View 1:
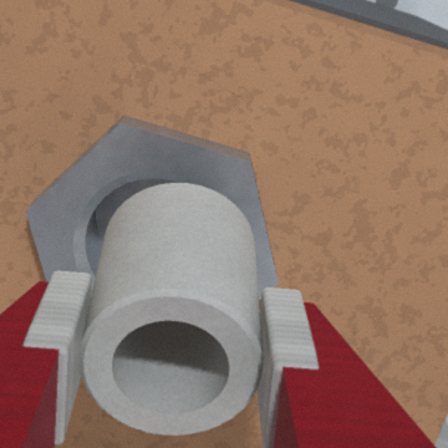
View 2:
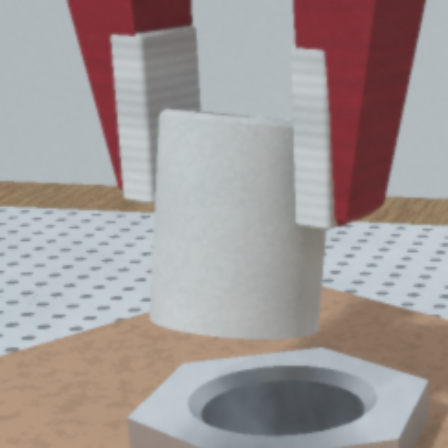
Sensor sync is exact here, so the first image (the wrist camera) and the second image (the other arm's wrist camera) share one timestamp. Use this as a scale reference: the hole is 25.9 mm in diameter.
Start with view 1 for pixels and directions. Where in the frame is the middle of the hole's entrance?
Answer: (153, 248)
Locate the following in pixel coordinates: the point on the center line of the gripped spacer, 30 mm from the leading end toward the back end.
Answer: (170, 364)
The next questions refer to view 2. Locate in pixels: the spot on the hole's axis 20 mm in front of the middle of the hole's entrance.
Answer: (277, 276)
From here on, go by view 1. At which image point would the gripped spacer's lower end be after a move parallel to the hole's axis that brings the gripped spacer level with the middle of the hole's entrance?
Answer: (181, 223)
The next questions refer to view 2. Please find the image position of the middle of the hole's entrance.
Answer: (282, 398)
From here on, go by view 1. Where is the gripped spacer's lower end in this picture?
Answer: (179, 249)
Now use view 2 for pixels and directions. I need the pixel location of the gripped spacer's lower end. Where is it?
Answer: (234, 323)
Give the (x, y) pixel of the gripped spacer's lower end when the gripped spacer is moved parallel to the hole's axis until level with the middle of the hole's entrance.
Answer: (239, 403)
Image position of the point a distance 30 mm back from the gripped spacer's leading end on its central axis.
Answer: (247, 122)
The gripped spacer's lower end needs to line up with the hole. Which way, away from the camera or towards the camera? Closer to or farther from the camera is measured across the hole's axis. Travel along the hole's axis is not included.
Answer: Away
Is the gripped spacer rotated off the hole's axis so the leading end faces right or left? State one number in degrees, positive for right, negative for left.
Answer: -7
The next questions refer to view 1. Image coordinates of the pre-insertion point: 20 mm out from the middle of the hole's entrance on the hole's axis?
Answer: (147, 292)
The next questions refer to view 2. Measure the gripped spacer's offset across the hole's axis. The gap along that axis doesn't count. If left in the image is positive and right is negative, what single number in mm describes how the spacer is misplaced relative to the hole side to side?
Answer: +6.8 mm
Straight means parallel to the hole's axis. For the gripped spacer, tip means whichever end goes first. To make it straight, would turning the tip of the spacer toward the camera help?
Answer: No
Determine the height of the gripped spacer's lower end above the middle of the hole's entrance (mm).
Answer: 13.3 mm
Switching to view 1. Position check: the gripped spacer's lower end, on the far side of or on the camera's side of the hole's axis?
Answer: Camera's side
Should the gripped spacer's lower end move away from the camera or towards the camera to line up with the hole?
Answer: Away
